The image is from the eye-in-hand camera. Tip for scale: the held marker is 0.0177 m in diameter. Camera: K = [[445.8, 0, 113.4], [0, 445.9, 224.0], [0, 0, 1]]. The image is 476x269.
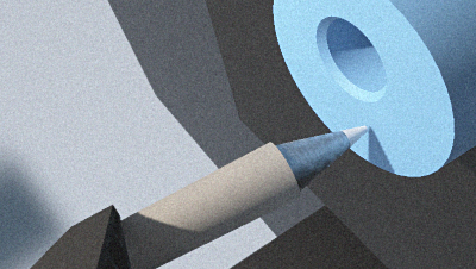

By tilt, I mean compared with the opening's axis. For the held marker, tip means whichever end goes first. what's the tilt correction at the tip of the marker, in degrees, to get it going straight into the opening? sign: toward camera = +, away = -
-4.3°
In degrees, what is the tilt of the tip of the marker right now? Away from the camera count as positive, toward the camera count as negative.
-4.3°
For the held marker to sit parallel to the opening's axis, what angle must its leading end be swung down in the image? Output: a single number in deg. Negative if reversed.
-7.5
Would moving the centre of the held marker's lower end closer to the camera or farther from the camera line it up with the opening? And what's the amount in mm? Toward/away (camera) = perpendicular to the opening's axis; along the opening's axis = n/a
12 mm closer
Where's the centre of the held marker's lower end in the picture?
(365, 128)
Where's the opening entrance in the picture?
(349, 60)
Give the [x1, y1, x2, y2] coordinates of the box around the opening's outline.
[320, 23, 380, 96]
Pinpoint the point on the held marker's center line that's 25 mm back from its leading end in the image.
(279, 172)
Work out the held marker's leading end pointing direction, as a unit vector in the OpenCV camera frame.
[0.87, -0.46, -0.20]
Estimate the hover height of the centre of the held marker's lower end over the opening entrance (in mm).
1
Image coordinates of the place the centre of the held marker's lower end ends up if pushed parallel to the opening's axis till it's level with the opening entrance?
(369, 125)
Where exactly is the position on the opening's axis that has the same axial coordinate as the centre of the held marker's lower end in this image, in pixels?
(344, 63)
